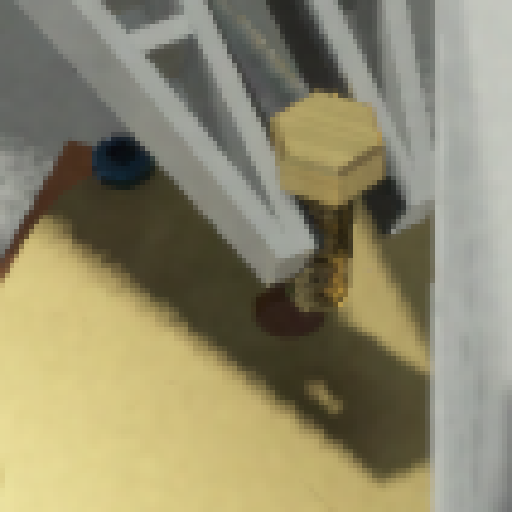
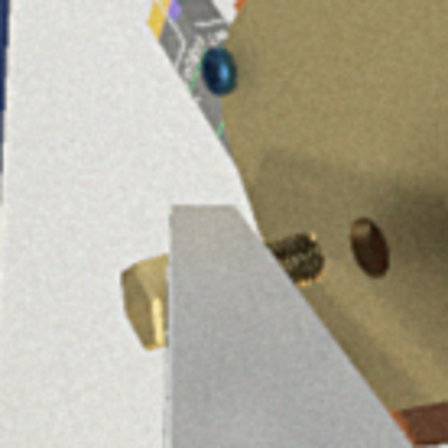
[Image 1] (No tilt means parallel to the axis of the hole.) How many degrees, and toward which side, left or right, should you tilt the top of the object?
3 degrees, left

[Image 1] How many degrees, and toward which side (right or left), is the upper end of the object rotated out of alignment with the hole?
3° to the right

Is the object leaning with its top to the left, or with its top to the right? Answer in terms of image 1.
Top to the right

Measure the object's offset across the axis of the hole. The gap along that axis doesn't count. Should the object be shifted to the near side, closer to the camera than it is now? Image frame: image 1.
No

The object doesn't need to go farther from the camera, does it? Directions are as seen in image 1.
Yes, it does.

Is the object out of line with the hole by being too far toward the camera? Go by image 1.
Yes

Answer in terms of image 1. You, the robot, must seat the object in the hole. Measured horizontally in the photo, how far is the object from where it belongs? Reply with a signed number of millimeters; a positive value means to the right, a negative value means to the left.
+2.7 mm

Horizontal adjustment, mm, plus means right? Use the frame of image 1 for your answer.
-2.7 mm
